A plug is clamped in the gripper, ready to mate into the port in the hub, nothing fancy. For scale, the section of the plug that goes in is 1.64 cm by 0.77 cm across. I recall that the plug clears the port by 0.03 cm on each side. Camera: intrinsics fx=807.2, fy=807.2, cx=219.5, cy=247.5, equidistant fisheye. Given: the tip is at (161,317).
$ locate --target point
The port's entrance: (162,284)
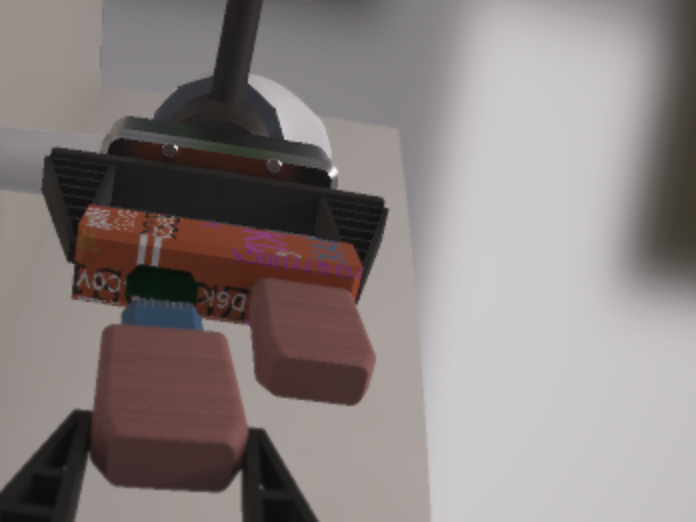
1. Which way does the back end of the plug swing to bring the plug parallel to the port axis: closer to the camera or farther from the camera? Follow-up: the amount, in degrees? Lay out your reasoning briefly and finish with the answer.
If it were straight, the plug would be seen about 25° from end-on
It's seen about 23° from end-on
Its back end leans 25 - 23 = 2° closer to the camera, so its tip points farther from the camera
=> 2° farther
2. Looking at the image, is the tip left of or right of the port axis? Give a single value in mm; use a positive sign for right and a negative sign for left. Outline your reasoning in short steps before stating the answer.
Tip at (161,317), port at (162,284)
Gap along the axis ≈ 21.5 mm
Pushed straight in, it lands at (167,279)
Its miss has a component of 4.2 px right
Scale that way ≈ 4.36 px/mm
Offset = 4.2 / 4.36 = 1.0 mm
=> 1.0
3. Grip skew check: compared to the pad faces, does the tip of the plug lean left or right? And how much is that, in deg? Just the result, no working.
5° left
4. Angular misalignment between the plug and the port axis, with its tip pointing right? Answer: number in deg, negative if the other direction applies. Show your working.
Tip at (161,317)
50 mm back along its center line: (168,448)
If it were straight, that would be at (140,455)
The difference has a component of 26.8 px right
At about 6.75 px/mm, that's 26.8 / 6.75 = 4.0 mm
Its back end leans asin(4.0 / 50) = 5° that way, so its tip points left
=> -5
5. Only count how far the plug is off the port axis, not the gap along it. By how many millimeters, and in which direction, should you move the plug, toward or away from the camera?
1.4 mm away from the camera
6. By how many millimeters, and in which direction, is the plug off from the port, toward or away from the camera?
1.4 mm toward the camera
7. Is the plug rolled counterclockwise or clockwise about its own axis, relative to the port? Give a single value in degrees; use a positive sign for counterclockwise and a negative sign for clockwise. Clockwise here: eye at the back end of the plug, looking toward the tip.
2
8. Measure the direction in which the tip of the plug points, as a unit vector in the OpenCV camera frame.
[-0.09, -0.31, 0.95]
